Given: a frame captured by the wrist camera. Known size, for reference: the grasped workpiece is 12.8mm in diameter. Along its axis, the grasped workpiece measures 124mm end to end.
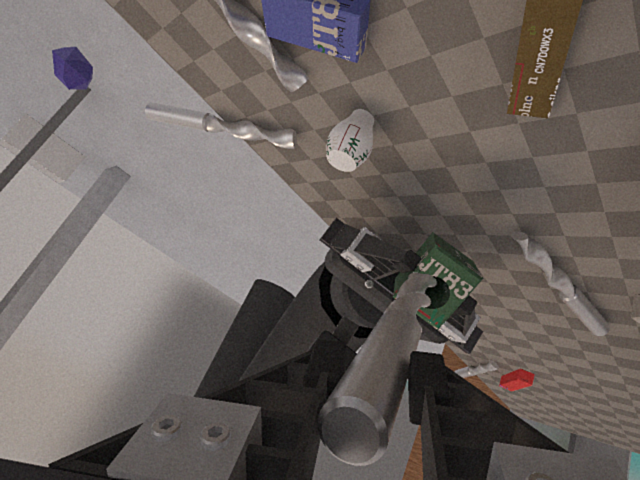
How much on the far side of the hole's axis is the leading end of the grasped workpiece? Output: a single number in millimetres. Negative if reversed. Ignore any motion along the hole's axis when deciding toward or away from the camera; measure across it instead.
-9.8
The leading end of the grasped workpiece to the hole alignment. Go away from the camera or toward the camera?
Away
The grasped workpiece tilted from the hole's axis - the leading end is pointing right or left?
Right
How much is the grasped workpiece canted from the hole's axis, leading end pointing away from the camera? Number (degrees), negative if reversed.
6
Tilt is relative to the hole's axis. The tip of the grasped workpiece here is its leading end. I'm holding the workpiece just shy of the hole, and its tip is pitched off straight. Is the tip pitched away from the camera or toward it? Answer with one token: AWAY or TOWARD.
AWAY
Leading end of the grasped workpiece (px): (422, 280)
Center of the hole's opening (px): (432, 292)
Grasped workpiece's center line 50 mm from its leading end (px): (407, 311)
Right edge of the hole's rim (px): (450, 291)
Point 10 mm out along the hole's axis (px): (433, 299)
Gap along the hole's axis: 9.7 mm
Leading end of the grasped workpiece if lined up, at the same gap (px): (433, 299)
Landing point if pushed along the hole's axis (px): (421, 273)
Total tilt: 9 deg
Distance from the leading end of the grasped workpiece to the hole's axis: 10.5 mm
